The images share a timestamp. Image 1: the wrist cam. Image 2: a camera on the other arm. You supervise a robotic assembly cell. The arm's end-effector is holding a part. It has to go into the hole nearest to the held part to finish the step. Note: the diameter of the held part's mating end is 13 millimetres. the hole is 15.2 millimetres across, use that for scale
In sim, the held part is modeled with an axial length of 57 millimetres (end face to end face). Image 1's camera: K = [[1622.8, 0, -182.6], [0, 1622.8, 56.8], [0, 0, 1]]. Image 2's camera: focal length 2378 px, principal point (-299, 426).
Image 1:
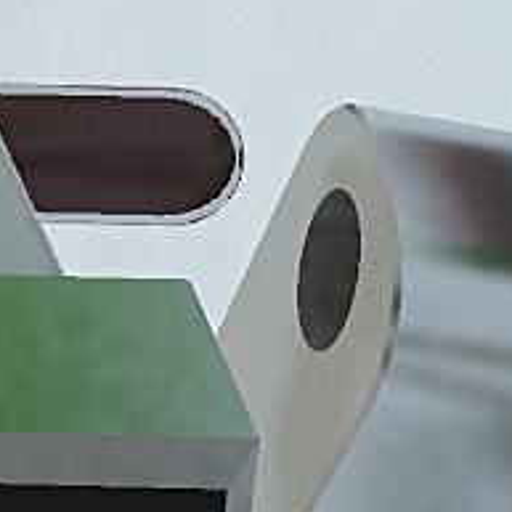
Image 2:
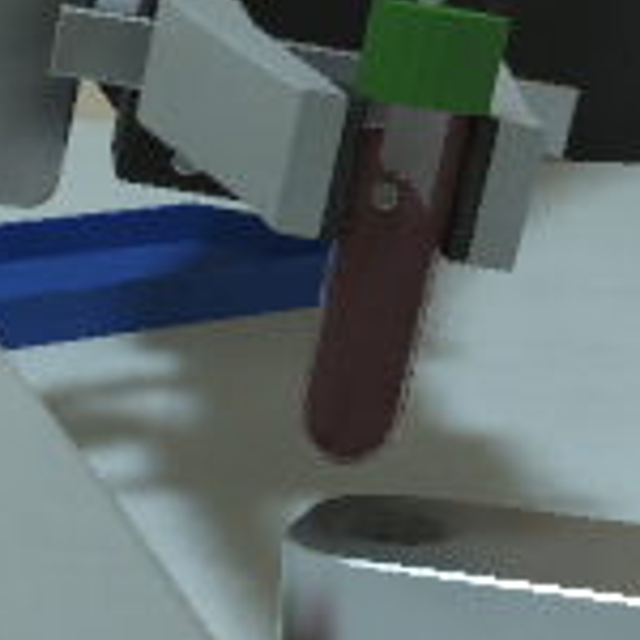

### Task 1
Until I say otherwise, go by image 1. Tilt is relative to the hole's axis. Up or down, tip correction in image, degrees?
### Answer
Down 8°

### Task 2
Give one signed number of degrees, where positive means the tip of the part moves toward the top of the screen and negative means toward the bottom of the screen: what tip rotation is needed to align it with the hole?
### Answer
-8

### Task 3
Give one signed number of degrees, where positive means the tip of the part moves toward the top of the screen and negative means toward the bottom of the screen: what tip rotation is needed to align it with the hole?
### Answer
-8

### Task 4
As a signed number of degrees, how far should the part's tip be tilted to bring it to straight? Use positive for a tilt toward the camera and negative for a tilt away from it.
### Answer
-3°

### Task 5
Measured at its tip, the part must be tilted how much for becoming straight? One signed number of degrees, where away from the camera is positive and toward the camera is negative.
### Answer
+3°

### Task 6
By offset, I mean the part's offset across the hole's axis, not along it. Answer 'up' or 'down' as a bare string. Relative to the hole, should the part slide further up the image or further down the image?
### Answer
down
